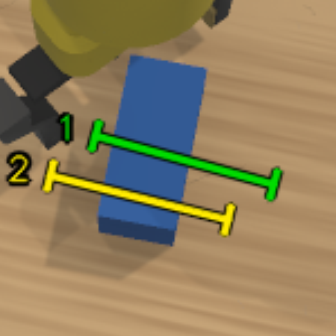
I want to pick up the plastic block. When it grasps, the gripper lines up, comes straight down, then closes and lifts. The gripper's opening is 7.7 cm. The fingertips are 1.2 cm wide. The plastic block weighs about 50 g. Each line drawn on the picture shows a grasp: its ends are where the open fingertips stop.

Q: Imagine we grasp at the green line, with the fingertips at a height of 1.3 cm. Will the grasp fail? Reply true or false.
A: false
